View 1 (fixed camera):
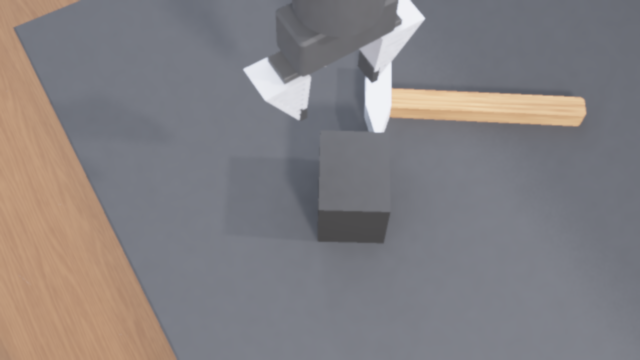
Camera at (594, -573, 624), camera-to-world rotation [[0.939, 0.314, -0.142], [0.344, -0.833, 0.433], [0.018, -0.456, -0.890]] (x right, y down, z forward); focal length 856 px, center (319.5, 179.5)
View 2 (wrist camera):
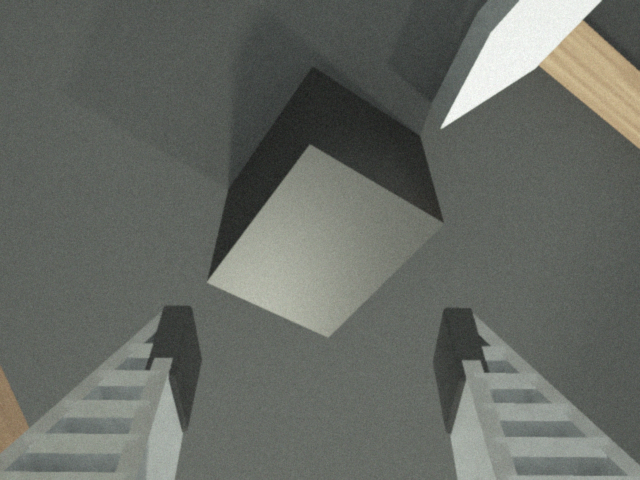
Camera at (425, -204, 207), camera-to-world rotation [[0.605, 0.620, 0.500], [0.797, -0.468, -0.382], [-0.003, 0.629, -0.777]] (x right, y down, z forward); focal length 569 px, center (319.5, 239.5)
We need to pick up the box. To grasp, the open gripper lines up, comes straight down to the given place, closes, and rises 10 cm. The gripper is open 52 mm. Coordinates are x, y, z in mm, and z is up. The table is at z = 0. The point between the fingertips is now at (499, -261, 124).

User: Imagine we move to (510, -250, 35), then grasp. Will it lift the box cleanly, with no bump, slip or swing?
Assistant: No.

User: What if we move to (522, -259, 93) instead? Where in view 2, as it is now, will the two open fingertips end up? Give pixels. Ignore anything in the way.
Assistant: (281, 292) and (469, 293)

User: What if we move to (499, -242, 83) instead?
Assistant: (276, 184) and (476, 186)

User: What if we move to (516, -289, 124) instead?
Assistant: (168, 414) and (376, 416)

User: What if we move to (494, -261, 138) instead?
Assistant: (171, 373) and (439, 375)

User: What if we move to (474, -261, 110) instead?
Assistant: (127, 221) and (369, 223)

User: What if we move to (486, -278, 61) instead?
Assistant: (164, 176) and (335, 177)
